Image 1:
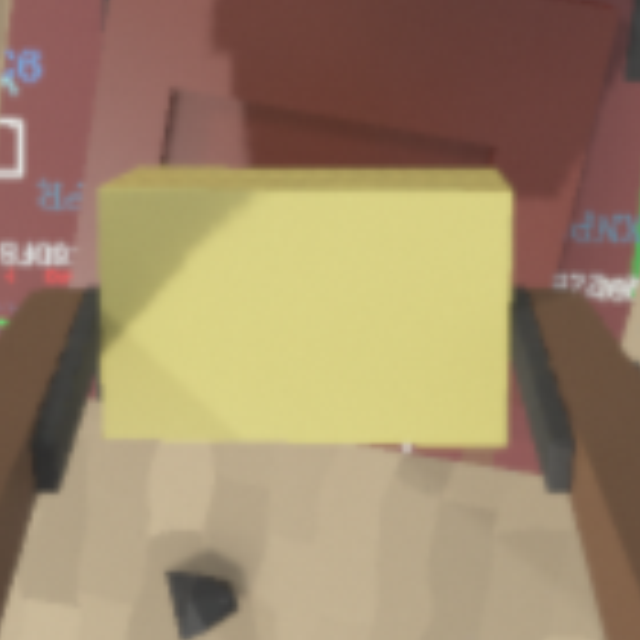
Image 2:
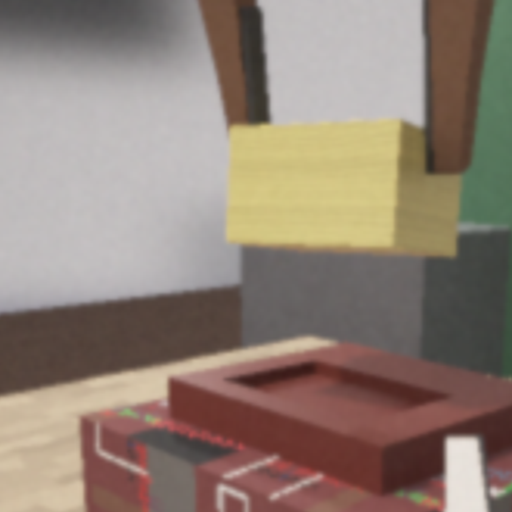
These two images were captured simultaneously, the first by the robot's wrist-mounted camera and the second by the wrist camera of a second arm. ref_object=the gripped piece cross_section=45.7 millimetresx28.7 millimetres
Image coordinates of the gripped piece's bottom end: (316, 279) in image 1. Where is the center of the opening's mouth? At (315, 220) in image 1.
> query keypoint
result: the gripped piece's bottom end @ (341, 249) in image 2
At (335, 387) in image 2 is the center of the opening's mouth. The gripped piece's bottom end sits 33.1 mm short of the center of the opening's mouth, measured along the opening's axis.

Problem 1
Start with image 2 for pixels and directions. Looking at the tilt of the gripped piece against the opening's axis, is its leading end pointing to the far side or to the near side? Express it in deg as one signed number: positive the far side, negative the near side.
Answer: -8

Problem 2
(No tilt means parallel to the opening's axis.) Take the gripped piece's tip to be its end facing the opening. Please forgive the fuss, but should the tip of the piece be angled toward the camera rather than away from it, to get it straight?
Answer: No

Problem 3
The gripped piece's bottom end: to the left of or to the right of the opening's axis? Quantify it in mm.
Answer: right, 0.8 mm

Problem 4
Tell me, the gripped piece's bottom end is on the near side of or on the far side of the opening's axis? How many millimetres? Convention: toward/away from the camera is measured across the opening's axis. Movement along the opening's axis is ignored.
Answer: far side, 0.8 mm

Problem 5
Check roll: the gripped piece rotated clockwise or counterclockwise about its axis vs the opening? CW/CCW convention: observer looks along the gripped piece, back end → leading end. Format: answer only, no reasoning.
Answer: counterclockwise

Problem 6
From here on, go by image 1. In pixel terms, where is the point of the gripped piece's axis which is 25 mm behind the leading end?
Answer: (303, 316)

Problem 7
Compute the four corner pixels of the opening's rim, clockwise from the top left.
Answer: (171, 87), (496, 146), (451, 345), (140, 291)

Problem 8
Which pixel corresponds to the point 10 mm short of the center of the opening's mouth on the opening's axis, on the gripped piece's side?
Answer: (315, 238)

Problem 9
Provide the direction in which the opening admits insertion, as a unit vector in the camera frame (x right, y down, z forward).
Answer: [0.00, -0.30, 0.95]

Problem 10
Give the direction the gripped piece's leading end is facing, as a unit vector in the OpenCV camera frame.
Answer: [0.05, -0.16, 0.99]

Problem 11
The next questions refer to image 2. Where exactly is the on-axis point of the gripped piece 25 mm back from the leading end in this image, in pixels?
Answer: (347, 139)

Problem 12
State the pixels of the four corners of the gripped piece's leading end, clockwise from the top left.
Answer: (226, 242), (392, 248), (455, 256), (300, 250)

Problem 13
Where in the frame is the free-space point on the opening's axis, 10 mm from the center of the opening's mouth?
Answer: (336, 347)

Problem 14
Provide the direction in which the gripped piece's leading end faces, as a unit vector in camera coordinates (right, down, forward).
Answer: [-0.06, 0.99, 0.13]

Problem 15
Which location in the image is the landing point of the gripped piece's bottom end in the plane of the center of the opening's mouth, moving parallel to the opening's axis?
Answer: (338, 386)

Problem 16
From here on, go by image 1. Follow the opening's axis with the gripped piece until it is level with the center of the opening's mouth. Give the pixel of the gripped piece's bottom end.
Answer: (316, 213)

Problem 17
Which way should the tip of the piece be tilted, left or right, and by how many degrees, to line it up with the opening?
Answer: Left, 3 degrees
